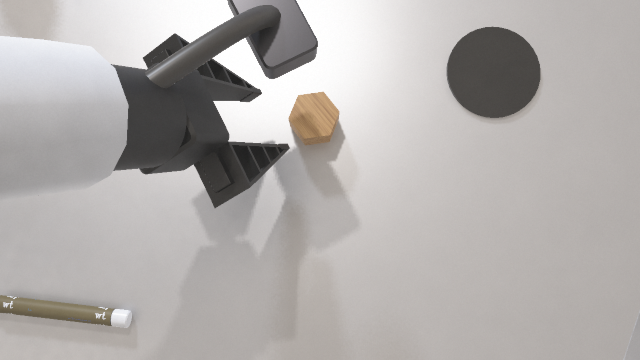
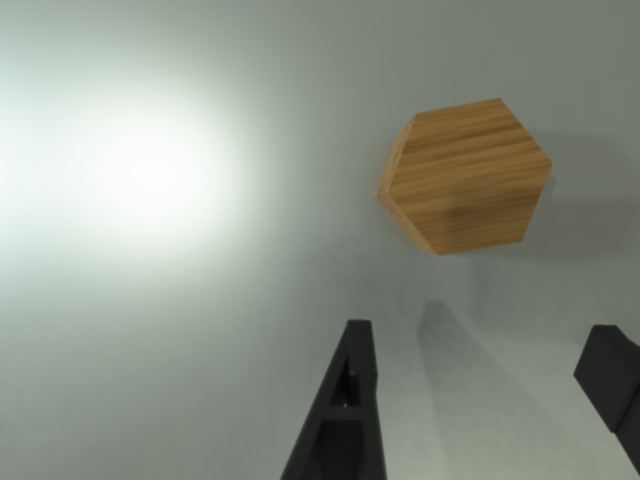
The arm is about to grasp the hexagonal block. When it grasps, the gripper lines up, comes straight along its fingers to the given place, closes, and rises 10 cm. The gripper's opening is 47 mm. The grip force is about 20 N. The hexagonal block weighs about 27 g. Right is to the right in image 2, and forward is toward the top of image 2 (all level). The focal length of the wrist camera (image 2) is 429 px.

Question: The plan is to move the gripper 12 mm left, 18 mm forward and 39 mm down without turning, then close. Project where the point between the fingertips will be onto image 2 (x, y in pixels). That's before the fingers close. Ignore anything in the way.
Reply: [396, 251]

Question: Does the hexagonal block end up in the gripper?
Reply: No.

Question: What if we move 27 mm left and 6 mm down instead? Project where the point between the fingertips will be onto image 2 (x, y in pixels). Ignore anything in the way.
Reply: [351, 339]

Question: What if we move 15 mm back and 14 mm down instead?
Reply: [454, 387]

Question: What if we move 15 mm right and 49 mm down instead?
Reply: [468, 302]
